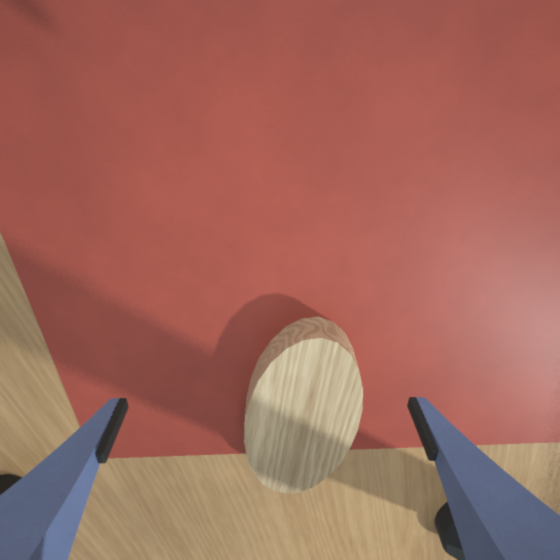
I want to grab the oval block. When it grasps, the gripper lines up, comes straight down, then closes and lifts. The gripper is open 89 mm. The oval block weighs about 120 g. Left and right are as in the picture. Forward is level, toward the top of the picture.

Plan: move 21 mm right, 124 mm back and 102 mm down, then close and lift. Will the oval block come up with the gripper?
Yes

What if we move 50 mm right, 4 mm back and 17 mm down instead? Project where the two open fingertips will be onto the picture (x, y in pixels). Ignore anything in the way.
[285, 372] and [527, 371]

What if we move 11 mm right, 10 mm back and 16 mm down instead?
[176, 387] and [418, 386]

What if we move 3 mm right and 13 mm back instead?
[143, 429] and [409, 427]

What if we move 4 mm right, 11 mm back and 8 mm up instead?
[140, 446] and [424, 444]

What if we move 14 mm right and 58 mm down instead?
[201, 302] and [399, 303]

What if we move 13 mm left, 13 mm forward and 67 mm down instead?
[139, 268] and [337, 268]

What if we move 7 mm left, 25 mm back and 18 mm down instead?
[137, 412] and [365, 411]

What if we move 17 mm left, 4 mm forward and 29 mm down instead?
[105, 336] and [341, 336]
